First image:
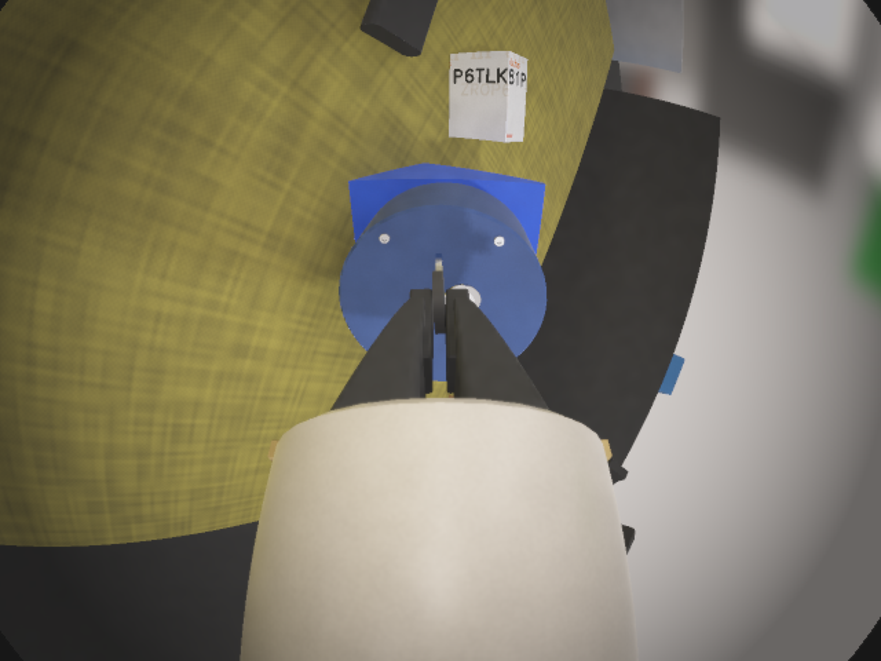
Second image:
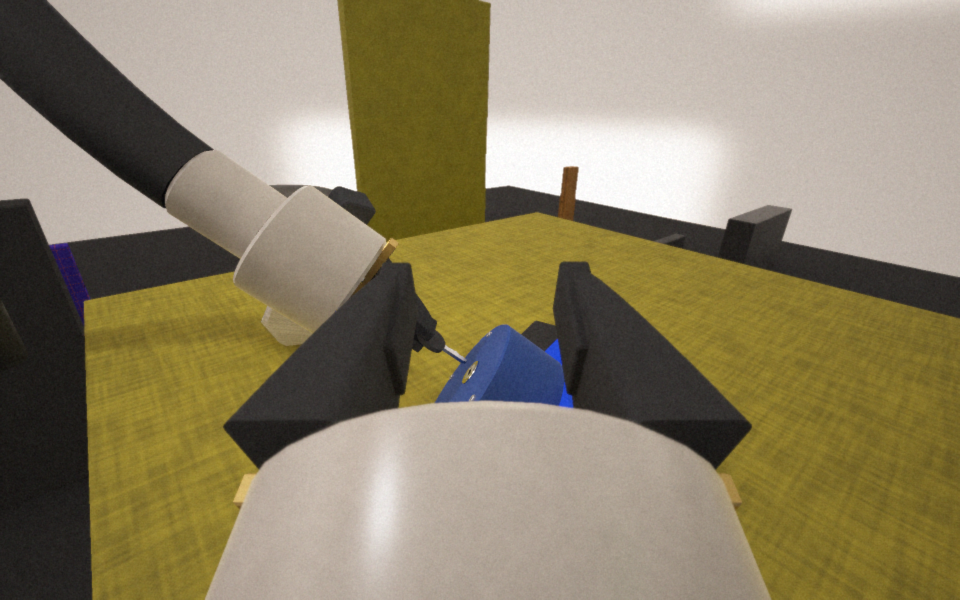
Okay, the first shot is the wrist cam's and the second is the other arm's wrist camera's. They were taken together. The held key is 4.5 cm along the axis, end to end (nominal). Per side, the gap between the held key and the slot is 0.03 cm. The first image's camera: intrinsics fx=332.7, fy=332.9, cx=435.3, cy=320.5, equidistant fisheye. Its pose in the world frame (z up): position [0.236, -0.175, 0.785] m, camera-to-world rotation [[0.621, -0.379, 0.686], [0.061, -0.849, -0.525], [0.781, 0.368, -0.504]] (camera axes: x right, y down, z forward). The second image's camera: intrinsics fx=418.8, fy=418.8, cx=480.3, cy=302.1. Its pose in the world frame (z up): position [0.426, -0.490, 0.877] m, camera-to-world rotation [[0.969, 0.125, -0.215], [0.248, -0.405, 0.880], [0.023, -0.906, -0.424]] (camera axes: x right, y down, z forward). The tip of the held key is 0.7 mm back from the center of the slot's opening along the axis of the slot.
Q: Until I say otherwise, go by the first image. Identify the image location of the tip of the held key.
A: (439,255)
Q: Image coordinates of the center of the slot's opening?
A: (462,301)
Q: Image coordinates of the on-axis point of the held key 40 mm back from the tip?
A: (439,315)
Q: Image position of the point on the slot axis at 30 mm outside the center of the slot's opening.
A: (461,340)
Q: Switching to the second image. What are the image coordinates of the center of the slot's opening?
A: (469,371)
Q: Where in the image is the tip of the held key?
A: (466,362)
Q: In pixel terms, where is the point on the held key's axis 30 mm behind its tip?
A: (434,341)
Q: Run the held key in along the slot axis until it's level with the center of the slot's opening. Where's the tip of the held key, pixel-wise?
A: (466,362)
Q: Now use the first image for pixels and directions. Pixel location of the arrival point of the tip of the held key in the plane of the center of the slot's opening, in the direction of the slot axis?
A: (439,254)
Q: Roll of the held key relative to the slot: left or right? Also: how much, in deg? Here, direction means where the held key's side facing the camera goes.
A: Hard to tell from this view: probably between 15° left and 17° right. A closer look or another angle would help.
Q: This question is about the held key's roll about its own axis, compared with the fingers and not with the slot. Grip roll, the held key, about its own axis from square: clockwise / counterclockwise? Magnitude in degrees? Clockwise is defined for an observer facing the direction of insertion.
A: Hard to tell from this view: somewhere between 10° clockwise and 21° counterclockwise. I'd look again from closer, or from another side.
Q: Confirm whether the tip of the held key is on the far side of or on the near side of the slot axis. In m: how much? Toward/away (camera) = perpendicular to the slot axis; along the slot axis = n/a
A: near side, 0.0249 m
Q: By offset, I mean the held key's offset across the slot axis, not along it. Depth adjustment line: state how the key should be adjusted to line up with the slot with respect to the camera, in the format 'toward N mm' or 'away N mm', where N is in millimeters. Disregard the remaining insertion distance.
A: away 24.9 mm
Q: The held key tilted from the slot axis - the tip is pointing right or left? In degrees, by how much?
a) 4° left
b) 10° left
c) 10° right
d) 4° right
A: a
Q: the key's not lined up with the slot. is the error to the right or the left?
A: to the left
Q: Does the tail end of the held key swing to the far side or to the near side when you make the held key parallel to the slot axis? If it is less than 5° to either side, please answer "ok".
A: near side
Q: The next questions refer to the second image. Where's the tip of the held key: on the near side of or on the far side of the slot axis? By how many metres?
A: far side, 0.0274 m
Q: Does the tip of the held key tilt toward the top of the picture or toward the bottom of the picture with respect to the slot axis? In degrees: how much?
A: up, 1°
